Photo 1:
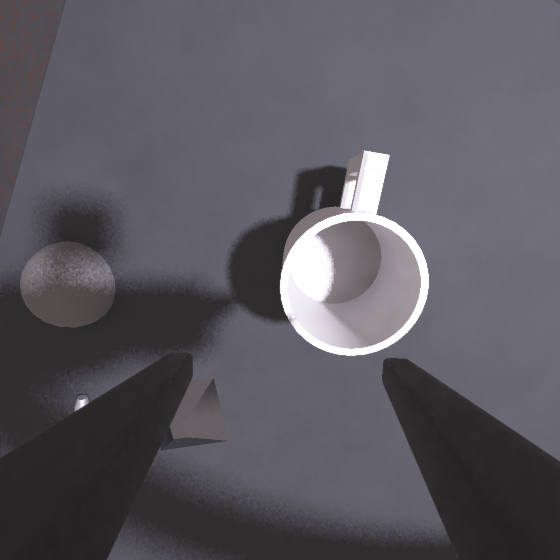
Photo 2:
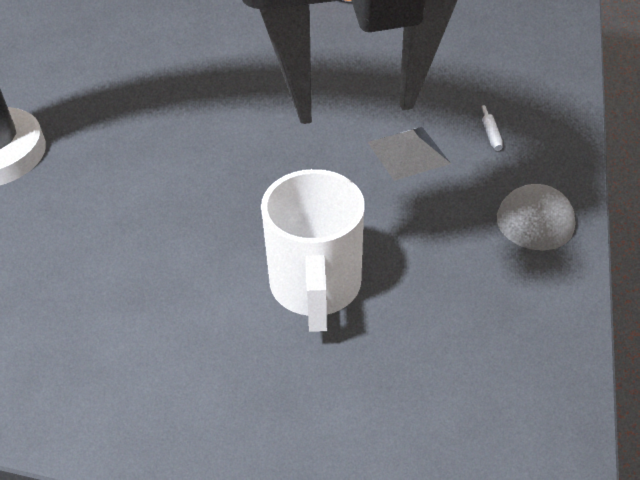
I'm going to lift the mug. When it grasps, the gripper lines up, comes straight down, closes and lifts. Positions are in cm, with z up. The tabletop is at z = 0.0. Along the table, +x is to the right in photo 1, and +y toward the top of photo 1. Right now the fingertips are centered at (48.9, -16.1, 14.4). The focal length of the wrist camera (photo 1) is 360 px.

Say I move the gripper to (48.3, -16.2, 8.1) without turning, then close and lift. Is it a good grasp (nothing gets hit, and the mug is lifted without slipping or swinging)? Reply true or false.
false

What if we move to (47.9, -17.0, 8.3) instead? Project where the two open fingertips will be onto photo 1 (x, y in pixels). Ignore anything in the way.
(206, 323) and (327, 325)

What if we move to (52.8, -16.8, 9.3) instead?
(312, 327) and (443, 330)

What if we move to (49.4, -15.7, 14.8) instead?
(208, 358) and (406, 363)
